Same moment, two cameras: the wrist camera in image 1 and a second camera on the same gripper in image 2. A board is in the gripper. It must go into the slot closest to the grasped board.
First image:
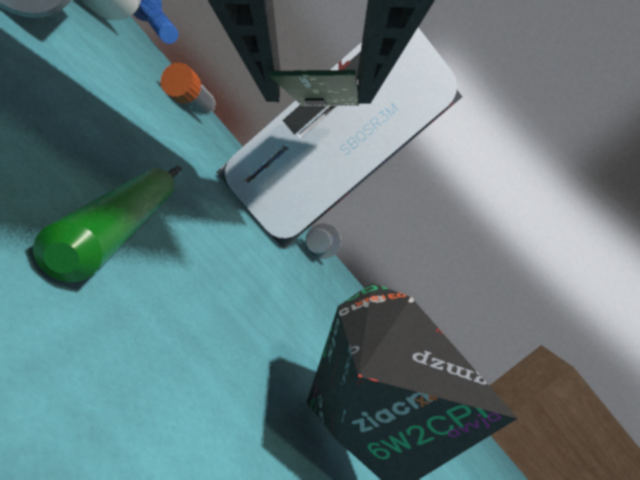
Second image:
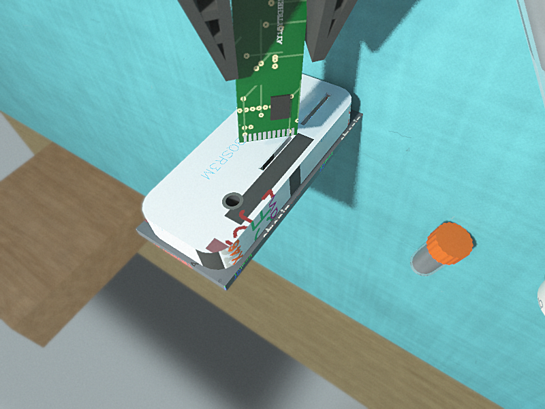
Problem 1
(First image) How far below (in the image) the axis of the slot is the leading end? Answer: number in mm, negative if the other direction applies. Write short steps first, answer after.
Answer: Leading end at [330, 104], slot at [320, 117]
Gap along the axis ≈ 12.3 mm
Pushed straight in, it lands at [329, 109]
Its miss has a component of 7.6 px up in the image
Scale that way ≈ 2.27 px/mm
Offset = 7.6 / 2.27 = 3.3 mm
=> -3.3
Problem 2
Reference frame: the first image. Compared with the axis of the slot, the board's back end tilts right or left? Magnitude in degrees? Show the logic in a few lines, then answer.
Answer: Leading end at [330, 104]
50 mm back along its center line: [315, 79]
If it were straight, that would be at [335, 70]
The difference has a component of 19.4 px left
At about 3.28 px/mm, that's 19.4 / 3.28 = 5.9 mm
Its back end leans asin(5.9 / 50) = 7° that way, so its leading end points right
=> Left, 7 degrees
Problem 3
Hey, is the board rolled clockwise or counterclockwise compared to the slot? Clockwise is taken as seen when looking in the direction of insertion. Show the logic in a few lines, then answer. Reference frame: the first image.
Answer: Across its leading end, its midline runs from [301, 104] to [359, 104]
Matched to the slot, that would run from [308, 123] to [352, 83]
So it's rolled about 41° clockwise
=> Clockwise
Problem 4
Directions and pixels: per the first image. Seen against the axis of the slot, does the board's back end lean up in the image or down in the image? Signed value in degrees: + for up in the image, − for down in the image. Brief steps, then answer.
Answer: Leading end at [330, 104]
50 mm back along its center line: [315, 79]
If it were straight, that would be at [335, 70]
The difference has a component of 8.3 px down in the image
At about 3.42 px/mm, that's 8.3 / 3.42 = 2.4 mm
Its back end leans asin(2.4 / 50) = 3° that way, so its leading end points up in the image
=> -3
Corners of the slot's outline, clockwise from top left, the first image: [298, 133], [340, 97], [342, 100], [301, 137]
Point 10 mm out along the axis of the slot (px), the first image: [320, 113]
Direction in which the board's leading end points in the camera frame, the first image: [0.11, -0.17, 0.98]
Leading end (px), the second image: [268, 137]
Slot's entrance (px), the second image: [277, 150]
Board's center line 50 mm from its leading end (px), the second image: [269, 15]
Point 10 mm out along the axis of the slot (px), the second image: [275, 134]
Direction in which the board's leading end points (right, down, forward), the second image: [-0.02, 0.66, 0.75]
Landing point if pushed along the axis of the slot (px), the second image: [270, 158]
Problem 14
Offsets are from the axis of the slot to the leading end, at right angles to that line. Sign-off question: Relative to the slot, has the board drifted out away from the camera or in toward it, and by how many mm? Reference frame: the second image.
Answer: In toward the camera, 4.0 mm
